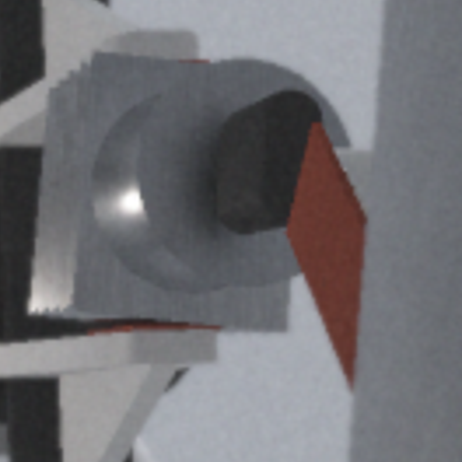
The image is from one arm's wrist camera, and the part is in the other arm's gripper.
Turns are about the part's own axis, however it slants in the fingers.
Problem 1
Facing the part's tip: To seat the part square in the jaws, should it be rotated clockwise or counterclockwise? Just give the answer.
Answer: Counterclockwise
